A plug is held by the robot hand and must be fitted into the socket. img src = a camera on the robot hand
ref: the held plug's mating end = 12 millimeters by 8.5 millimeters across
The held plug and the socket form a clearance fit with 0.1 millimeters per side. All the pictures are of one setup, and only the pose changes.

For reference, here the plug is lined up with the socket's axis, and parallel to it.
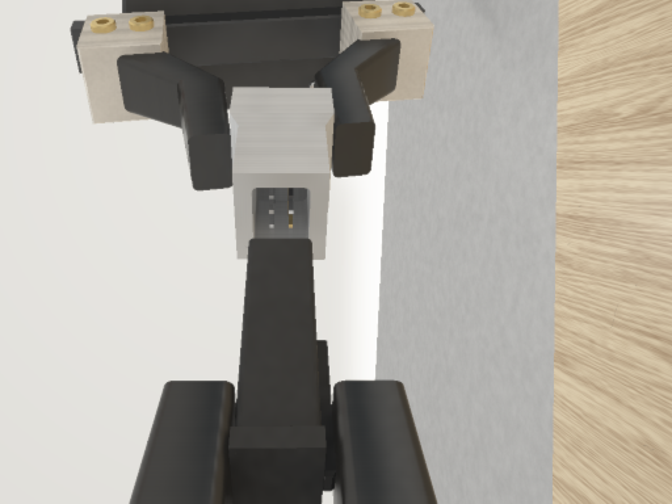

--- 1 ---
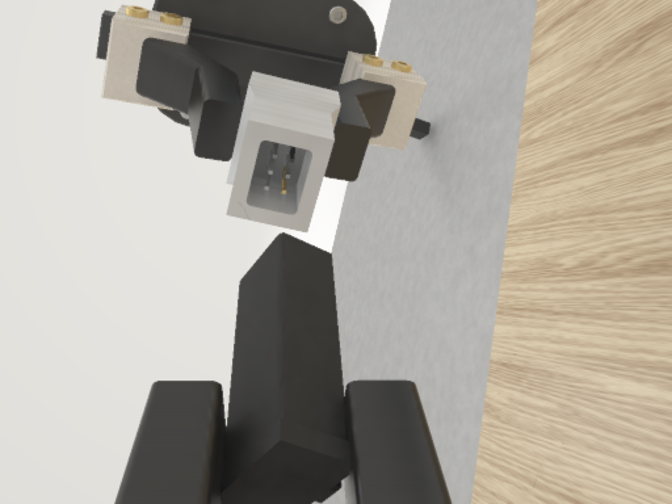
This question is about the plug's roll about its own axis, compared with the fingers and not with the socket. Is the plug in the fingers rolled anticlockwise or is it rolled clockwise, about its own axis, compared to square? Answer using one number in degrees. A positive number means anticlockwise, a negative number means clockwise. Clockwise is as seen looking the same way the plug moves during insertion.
-31.1
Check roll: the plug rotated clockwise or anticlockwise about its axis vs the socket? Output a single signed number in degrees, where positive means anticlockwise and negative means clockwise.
-18.1
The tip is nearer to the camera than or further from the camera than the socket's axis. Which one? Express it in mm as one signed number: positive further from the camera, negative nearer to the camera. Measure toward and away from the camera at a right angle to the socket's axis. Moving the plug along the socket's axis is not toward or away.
4.9
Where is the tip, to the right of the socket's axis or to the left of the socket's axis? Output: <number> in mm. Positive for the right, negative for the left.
1.9
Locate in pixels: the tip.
[284, 267]
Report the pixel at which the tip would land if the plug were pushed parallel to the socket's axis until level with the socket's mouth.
[288, 205]
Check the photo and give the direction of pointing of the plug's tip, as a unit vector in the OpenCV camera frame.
[-0.01, -0.54, 0.84]

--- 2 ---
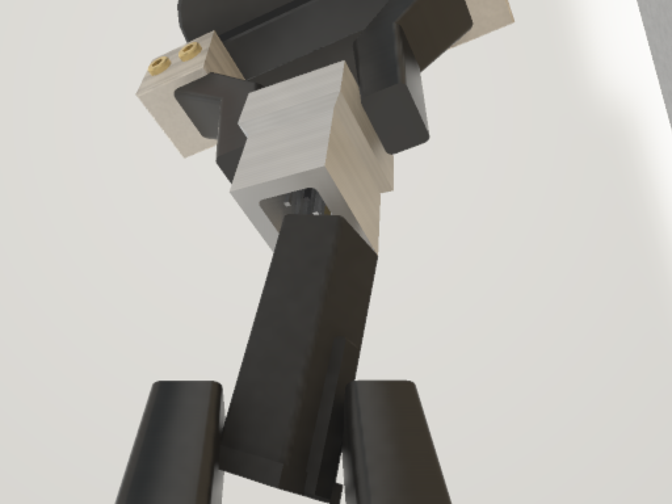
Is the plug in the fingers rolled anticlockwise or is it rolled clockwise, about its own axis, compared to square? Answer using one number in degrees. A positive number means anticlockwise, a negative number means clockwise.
29.8
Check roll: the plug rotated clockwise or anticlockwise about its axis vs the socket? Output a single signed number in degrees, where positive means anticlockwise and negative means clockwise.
-2.2
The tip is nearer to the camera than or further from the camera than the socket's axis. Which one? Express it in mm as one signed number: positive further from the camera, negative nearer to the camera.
-3.3
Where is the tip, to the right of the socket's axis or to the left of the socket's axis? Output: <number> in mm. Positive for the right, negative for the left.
3.8
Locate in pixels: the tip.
[332, 234]
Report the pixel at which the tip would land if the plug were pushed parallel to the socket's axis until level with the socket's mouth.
[335, 212]
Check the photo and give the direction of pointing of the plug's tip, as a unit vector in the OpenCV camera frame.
[0.26, -0.81, 0.52]

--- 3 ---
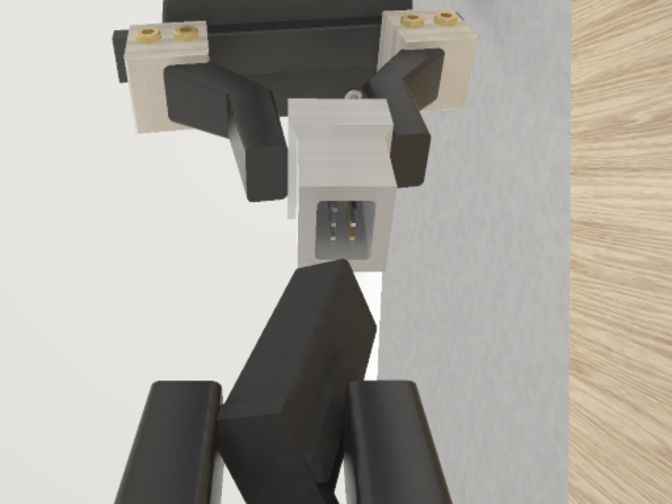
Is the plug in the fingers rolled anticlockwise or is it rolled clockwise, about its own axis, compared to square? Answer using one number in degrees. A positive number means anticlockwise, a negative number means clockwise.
25.0
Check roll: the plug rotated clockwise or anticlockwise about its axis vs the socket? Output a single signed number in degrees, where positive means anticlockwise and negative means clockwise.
27.0
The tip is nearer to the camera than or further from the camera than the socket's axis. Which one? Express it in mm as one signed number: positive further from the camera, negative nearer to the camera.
2.9
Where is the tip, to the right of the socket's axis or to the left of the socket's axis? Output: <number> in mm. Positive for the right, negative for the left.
-2.2
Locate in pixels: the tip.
[336, 298]
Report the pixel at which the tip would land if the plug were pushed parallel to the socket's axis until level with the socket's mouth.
[331, 246]
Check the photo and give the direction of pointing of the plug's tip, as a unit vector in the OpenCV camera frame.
[0.31, -0.32, 0.90]

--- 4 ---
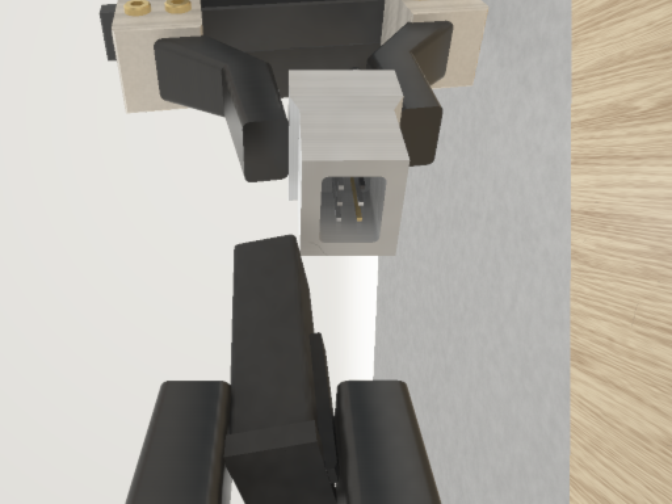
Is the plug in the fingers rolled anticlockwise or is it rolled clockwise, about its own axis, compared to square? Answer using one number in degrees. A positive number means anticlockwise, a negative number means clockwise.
11.4
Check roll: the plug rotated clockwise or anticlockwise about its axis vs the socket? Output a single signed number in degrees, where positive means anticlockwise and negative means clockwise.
11.4
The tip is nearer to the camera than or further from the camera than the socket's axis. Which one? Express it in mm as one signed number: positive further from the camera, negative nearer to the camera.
5.6
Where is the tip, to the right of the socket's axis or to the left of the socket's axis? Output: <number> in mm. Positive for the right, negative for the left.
-11.5
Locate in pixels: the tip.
[272, 267]
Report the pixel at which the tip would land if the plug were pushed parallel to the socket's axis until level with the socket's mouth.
[273, 244]
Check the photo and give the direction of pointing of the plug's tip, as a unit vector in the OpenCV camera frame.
[-0.06, -0.54, 0.84]

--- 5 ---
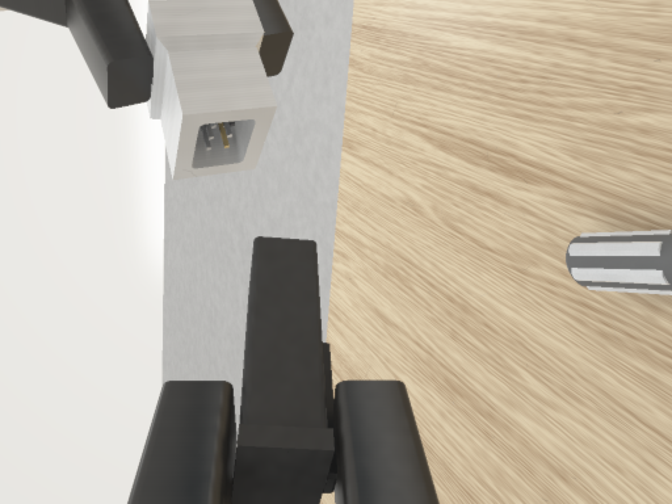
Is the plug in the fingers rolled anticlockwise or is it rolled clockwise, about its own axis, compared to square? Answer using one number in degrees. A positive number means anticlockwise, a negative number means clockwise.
-5.5
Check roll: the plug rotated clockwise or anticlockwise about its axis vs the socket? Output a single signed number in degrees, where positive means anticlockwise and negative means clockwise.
4.6
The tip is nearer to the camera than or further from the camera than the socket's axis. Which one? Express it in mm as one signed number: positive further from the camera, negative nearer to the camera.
1.1
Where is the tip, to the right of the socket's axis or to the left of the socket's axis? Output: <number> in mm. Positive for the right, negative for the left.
3.3
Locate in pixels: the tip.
[281, 267]
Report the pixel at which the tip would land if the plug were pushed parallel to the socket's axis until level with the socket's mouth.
[244, 142]
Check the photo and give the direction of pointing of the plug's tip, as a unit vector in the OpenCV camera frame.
[-0.01, -0.54, 0.84]

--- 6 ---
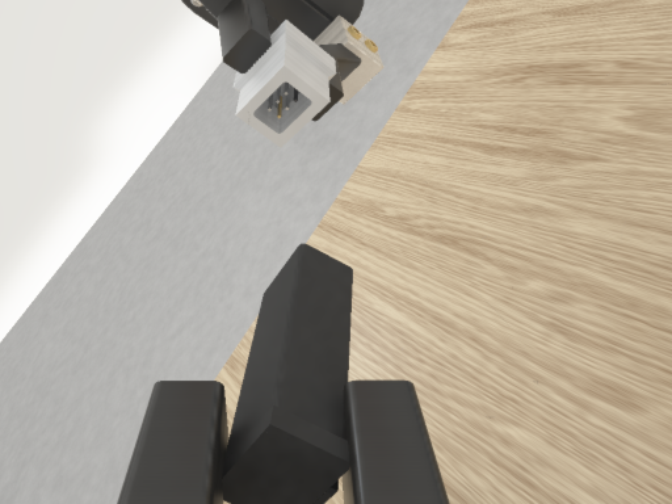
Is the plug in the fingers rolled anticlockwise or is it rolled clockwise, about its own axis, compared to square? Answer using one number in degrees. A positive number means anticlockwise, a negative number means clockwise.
-28.3
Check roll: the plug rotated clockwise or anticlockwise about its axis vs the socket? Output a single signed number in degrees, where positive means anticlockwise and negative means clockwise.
12.8
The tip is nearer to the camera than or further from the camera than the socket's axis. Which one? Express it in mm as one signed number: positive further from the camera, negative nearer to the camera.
-7.5
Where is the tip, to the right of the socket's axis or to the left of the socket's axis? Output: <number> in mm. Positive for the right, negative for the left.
5.4
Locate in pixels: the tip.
[307, 281]
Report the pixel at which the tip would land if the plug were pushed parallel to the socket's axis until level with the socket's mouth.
[306, 81]
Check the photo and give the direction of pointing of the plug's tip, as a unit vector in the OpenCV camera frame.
[0.13, -0.43, 0.89]
